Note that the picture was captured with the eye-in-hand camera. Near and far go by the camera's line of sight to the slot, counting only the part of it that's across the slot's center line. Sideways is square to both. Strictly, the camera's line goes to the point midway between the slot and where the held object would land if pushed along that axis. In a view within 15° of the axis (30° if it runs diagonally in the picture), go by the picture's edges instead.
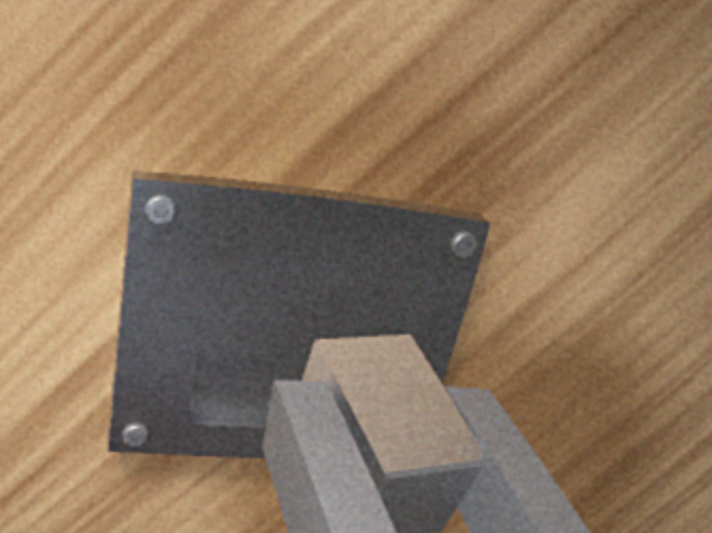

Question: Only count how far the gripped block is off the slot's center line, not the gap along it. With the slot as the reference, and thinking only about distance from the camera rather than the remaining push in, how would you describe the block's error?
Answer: Closer to the camera than the target
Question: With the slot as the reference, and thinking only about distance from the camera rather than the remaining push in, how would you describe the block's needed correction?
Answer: Further from the camera
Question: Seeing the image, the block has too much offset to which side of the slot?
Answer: The right
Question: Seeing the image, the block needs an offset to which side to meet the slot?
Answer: The left
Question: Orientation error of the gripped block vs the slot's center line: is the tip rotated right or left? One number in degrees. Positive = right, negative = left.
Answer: -3
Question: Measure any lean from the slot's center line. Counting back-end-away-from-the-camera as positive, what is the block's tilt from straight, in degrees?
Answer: 16 degrees
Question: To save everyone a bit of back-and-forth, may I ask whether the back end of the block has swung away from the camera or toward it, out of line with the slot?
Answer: Away
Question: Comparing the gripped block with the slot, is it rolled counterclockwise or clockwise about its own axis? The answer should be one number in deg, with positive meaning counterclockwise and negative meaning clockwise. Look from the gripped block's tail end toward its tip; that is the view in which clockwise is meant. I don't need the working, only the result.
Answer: 2
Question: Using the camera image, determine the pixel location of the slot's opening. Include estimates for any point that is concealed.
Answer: (235, 390)
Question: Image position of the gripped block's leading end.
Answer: (347, 374)
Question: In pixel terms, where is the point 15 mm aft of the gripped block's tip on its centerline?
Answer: (389, 452)
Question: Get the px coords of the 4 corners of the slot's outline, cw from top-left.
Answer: (198, 349), (284, 355), (268, 428), (186, 423)
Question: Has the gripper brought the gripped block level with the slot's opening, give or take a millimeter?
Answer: No
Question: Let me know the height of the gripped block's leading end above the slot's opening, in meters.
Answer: 0.0473 m
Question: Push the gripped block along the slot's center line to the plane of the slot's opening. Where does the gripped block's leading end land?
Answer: (278, 251)
